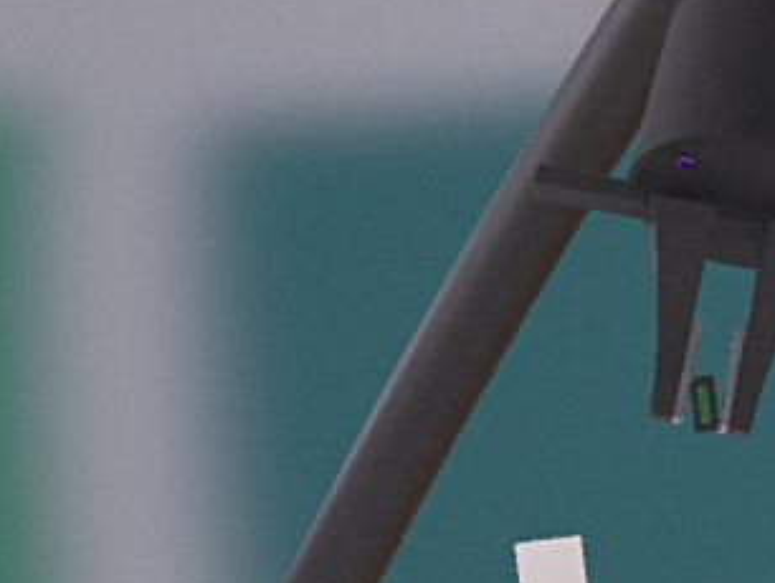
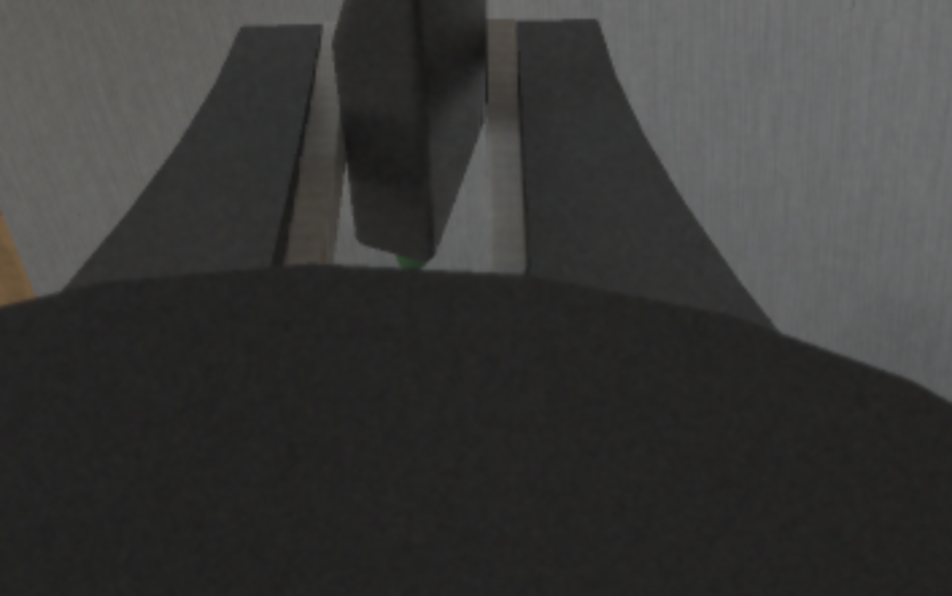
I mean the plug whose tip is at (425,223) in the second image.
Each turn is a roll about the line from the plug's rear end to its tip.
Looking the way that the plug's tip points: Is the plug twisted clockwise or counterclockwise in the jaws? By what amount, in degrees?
clockwise, 18.2°
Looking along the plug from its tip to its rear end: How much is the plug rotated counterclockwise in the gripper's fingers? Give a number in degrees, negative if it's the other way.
18.2
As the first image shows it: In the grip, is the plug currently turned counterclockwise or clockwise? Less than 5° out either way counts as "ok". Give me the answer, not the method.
counterclockwise
